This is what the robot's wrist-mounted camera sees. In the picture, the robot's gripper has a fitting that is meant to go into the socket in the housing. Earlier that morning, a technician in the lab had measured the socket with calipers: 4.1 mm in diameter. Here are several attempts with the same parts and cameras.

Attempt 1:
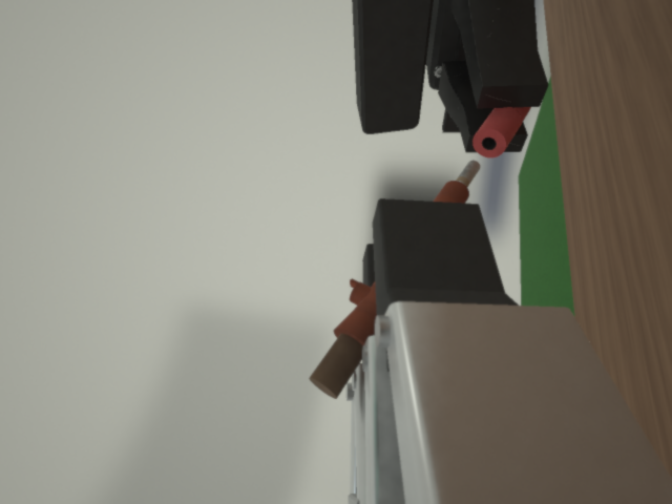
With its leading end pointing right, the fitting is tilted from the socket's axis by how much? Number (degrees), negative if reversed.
0

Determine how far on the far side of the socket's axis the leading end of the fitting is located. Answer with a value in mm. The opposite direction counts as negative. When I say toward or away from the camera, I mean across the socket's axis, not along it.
0

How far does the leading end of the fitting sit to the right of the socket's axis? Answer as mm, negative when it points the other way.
0

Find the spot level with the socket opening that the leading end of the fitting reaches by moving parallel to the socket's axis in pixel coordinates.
[489, 143]

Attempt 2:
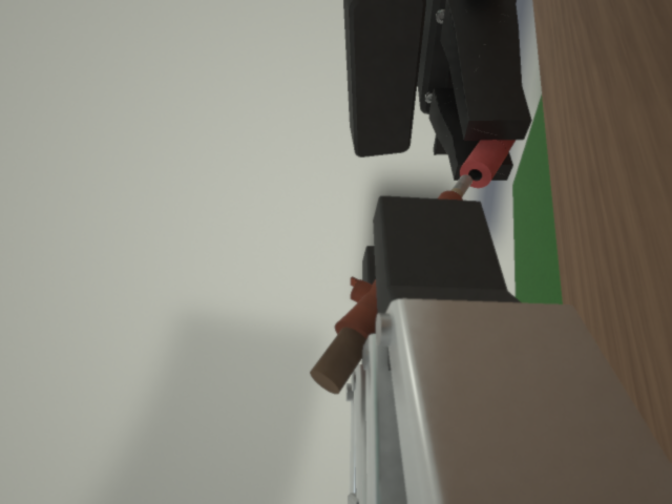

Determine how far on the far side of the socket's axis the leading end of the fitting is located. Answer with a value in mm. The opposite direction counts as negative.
-2

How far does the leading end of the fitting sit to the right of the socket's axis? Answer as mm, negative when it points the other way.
-1

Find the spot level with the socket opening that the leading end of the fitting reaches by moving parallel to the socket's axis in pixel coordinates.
[473, 168]

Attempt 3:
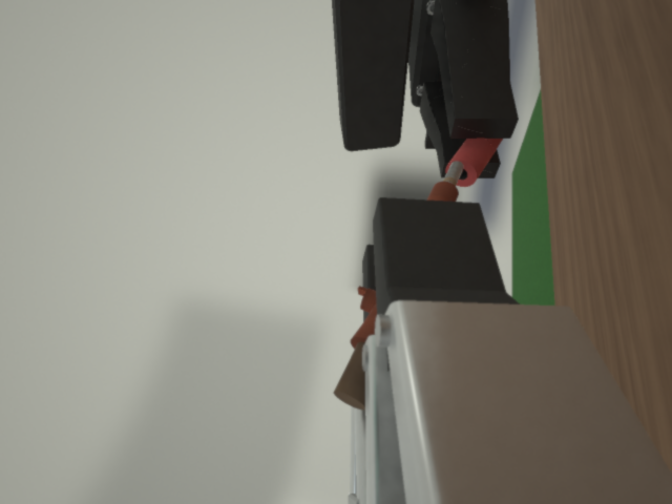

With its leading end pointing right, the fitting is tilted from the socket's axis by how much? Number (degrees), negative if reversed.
-7

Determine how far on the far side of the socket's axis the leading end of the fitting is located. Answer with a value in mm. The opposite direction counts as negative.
-4

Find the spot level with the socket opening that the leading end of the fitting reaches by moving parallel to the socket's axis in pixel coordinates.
[460, 161]

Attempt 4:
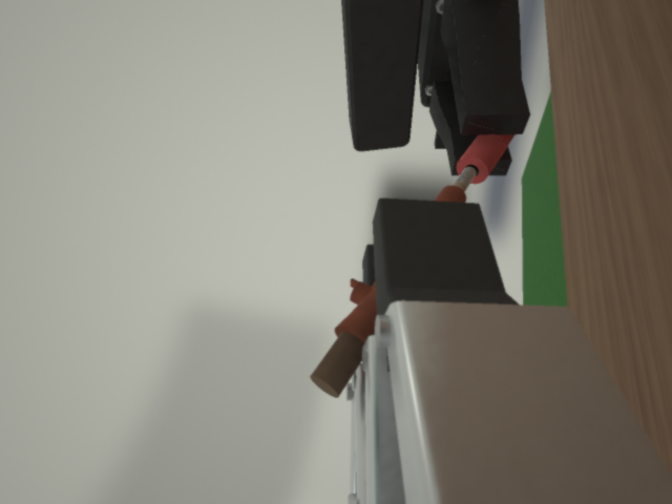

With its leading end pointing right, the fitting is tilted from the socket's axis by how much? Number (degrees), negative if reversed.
-1

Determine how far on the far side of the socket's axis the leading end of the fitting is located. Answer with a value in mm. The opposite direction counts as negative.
-3

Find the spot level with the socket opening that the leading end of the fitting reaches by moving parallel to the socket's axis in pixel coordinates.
[475, 163]

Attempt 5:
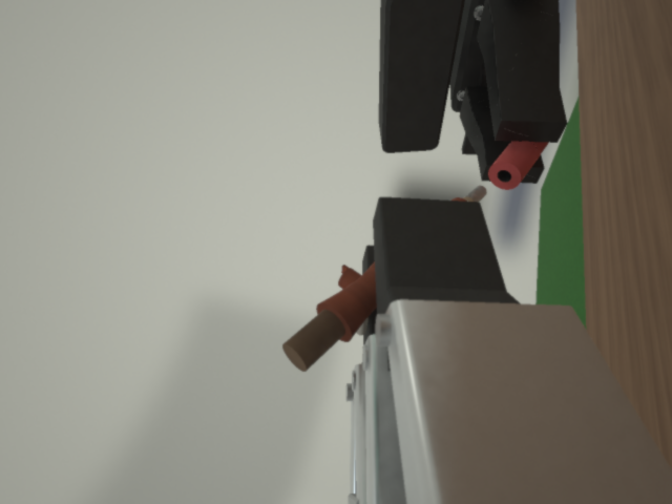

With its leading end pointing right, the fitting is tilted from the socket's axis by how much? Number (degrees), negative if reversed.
6

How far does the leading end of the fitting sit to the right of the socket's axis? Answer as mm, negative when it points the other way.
-3

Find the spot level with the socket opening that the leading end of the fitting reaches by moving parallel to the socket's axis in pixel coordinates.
[496, 171]

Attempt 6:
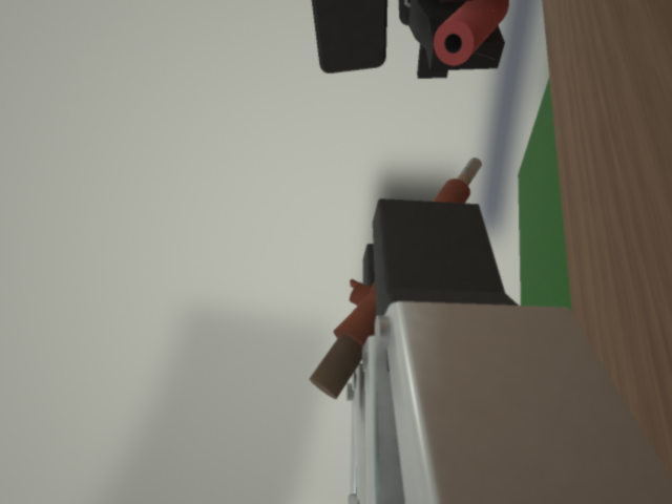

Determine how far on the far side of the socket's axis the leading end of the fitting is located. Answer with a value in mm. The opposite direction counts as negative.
20

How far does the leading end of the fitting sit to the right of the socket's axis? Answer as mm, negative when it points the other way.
24

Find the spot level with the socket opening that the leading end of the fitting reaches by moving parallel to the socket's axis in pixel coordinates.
[479, 157]

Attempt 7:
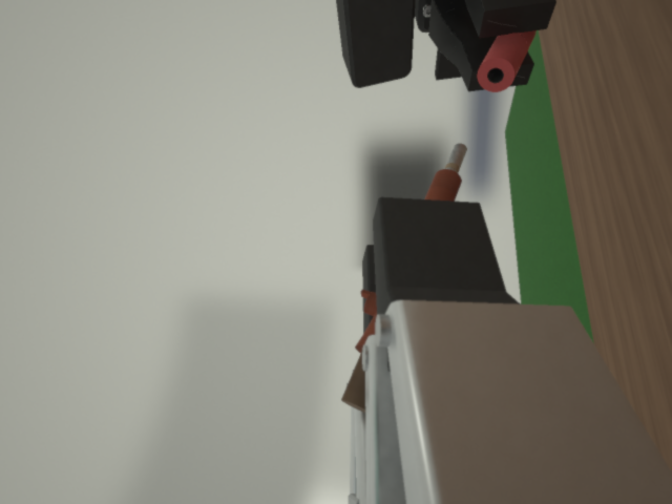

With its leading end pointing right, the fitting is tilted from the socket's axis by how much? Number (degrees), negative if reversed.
-4

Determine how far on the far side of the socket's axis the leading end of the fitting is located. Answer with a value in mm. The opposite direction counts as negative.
10

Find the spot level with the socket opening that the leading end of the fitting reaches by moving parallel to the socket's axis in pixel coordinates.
[481, 107]

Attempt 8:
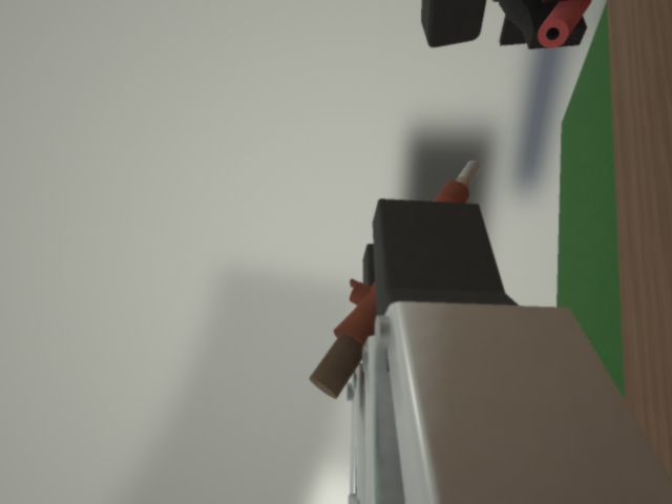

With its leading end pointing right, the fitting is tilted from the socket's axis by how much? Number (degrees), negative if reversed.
0

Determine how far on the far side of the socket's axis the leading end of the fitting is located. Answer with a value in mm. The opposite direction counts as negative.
-1

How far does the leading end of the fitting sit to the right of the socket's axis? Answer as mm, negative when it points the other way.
4

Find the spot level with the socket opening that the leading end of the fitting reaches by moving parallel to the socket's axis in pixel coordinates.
[564, 36]
